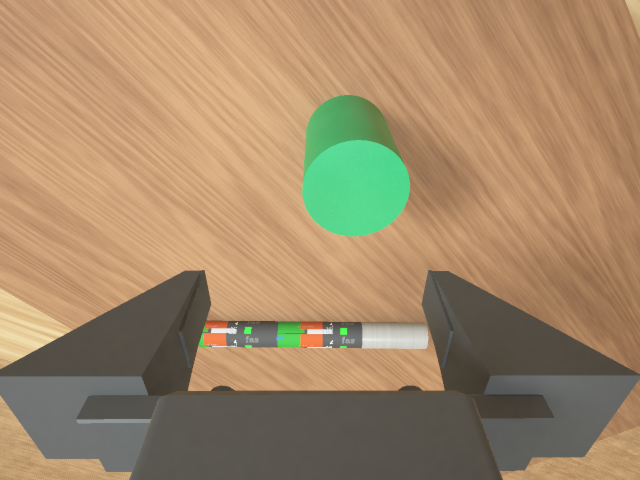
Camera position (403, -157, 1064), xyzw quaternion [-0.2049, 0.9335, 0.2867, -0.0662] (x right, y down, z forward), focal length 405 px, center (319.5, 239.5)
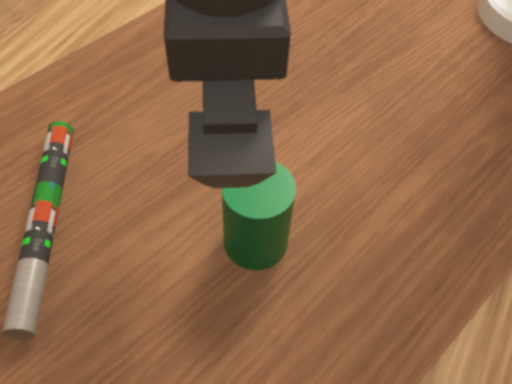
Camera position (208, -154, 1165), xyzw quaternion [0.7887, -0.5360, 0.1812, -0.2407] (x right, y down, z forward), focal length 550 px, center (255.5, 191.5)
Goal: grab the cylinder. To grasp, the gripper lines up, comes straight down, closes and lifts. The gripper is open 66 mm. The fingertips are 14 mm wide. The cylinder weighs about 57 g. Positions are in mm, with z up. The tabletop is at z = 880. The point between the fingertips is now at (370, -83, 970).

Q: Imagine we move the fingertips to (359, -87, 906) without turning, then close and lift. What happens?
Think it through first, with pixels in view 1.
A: Open fingertips: (267, 192) and (417, 192)
Their height above the table: 26 mm
Way in: clear.
The fingers overlap it by 30 mm from their tips.
Width at the pads: 34 mm
Once gripped, the pads press on it about 15° from head-on.
Weight: about 57 g
Center of mass: (350, 160), 15 mm horizontally from the middle of where it's gripped
The pads can hold that.
Answer: It's held firmly, and lifts cleanly.

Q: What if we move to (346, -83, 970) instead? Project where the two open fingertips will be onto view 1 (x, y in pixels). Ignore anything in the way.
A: (281, 311) and (487, 310)

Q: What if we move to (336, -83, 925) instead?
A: (311, 241) and (469, 241)

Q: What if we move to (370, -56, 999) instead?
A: (157, 424) and (393, 423)

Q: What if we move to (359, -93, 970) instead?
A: (253, 275) and (474, 275)
